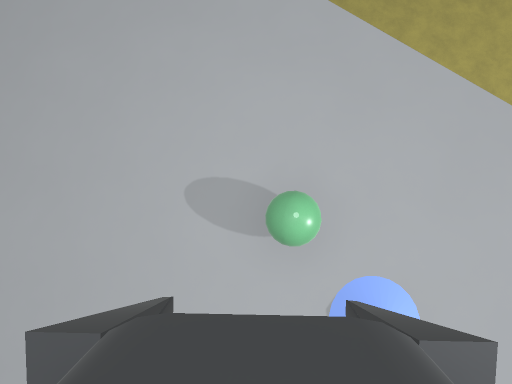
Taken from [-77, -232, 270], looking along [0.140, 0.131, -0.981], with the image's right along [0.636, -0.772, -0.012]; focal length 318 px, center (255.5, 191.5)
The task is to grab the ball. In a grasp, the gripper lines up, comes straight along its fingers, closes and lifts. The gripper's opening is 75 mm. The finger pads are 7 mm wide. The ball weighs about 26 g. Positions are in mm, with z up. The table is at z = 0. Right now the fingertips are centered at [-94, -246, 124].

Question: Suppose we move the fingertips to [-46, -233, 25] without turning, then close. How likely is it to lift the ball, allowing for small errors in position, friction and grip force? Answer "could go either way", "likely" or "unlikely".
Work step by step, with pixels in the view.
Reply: Open fingertips: [237, 222] and [335, 224]
Their height above the table: 25 mm
Way in: clear.
The fingers overlap it by 18 mm from their tips.
Width at the pads: 41 mm
Once gripped, the pads press on it about 10° from head-on.
Weight: about 26 g
Center of mass: [293, 218]
The pads can hold that.
Answer: likely

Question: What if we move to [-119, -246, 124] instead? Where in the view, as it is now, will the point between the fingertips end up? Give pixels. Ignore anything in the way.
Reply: [221, 353]

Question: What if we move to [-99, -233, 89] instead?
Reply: [236, 286]

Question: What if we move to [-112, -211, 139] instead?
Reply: [164, 289]

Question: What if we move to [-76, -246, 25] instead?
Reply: [274, 265]

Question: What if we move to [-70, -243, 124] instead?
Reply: [289, 257]

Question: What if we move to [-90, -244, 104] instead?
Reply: [262, 290]

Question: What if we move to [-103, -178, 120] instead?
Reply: [136, 223]

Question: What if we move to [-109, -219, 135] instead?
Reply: [185, 296]
